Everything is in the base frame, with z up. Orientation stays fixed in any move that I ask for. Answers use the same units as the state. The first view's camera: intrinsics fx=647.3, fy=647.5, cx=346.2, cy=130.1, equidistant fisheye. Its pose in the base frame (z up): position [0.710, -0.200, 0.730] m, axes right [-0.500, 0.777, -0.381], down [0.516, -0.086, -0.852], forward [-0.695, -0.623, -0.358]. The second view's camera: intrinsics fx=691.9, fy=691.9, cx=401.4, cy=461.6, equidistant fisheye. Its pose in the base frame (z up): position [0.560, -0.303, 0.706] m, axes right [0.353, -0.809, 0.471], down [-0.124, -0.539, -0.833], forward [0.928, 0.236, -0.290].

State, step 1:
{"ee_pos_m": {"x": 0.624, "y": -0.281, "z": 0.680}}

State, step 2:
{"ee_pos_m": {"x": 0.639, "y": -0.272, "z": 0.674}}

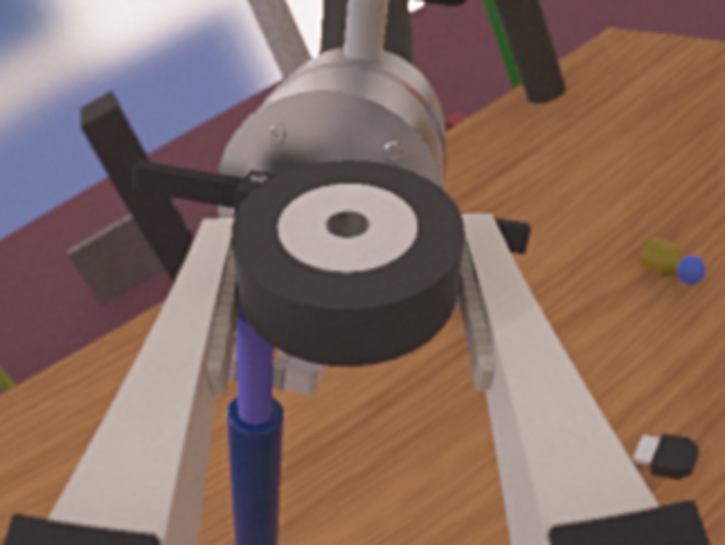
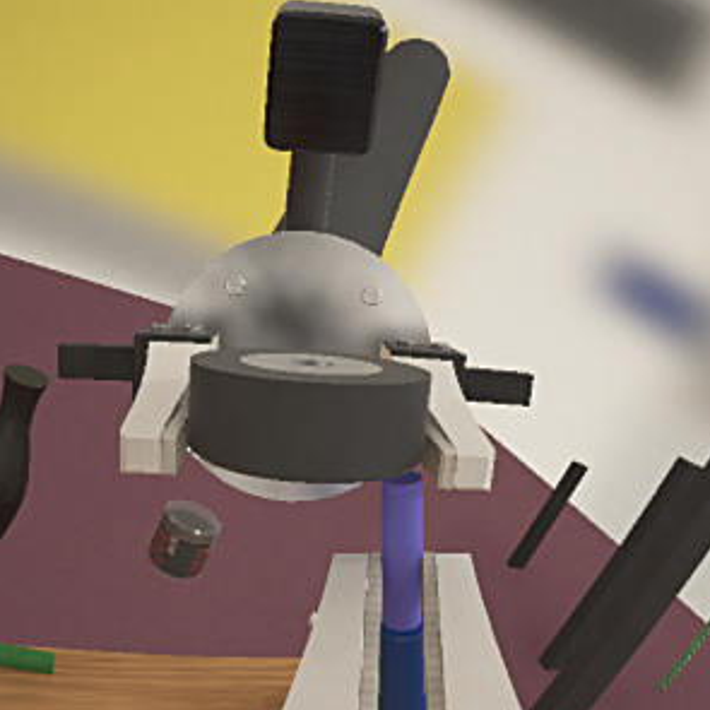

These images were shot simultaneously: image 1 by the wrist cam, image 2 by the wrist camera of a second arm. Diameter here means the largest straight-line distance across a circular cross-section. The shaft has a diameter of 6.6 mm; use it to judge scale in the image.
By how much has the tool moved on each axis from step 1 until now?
{"x": 0.015, "y": 0.009, "z": -0.006}

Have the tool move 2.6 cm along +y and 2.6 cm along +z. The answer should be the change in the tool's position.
{"x": 0.000, "y": 0.026, "z": 0.026}

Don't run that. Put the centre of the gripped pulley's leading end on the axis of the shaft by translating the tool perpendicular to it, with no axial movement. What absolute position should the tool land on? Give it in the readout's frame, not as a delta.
{"x": 0.648, "y": -0.282, "z": 0.681}
